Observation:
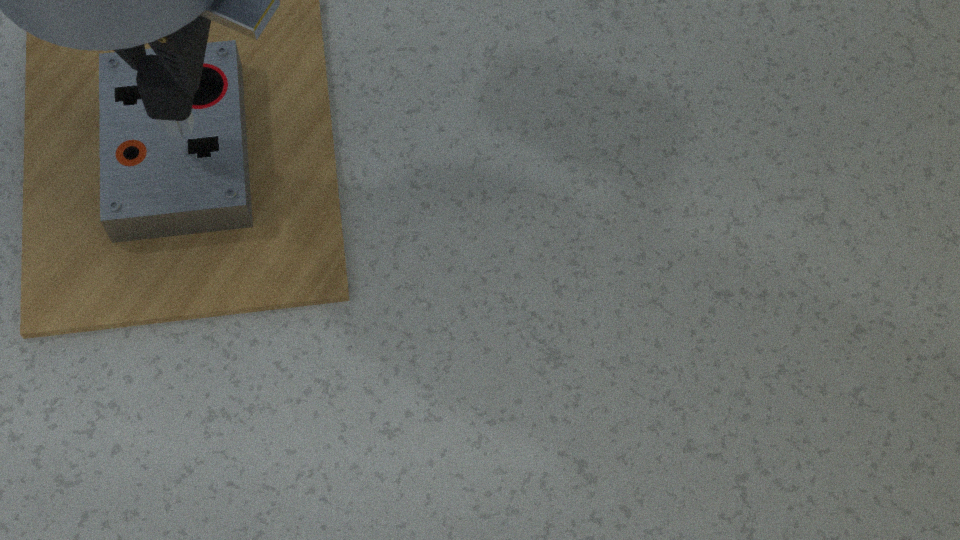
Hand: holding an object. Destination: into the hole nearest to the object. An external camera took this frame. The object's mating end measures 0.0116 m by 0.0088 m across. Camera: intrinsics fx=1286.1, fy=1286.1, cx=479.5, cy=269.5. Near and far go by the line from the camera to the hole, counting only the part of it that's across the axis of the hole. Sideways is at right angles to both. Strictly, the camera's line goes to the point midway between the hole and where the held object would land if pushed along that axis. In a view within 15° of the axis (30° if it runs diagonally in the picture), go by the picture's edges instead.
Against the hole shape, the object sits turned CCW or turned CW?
CW

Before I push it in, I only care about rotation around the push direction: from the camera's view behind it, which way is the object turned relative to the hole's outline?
Clockwise

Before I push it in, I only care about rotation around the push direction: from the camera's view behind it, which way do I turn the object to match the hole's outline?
Counterclockwise

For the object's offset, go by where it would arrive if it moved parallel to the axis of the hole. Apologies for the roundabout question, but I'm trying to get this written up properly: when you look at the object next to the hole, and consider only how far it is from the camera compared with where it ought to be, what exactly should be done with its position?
Move it closer to the camera

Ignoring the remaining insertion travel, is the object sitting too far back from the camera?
Yes.

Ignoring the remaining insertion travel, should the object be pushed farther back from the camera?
No.

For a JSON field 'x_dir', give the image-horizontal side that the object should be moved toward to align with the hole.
right

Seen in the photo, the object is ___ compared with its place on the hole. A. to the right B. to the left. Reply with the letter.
B

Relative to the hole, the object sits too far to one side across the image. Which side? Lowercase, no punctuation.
left
